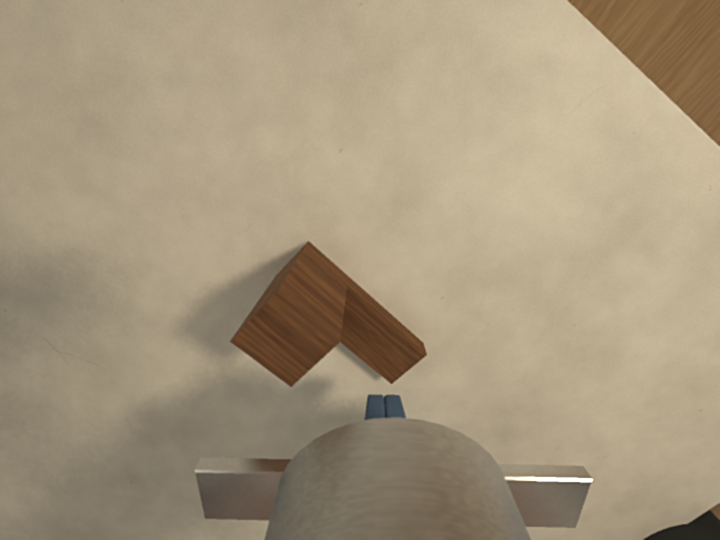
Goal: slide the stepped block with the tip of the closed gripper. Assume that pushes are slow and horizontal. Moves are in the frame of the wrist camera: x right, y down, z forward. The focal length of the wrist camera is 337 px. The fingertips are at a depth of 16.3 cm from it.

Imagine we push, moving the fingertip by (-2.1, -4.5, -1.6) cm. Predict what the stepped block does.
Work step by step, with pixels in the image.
The push goes from (383, 402) to (337, 313).
In the image, it goes mostly up.
The center of mass is at (323, 311). Projected to the push's height, it's at (317, 336).
The push's line passes right of the center of mass.
Pushing up, right of the center of mass, turns it counterclockwise.
Answer: It slides, and turns counterclockwise by about 10° (seen from above).

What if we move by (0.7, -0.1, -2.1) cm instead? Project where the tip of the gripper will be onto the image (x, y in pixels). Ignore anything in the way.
(404, 419)

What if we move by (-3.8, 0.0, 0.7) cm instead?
(307, 396)

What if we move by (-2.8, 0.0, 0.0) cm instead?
(325, 402)

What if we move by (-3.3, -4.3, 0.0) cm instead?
(316, 312)
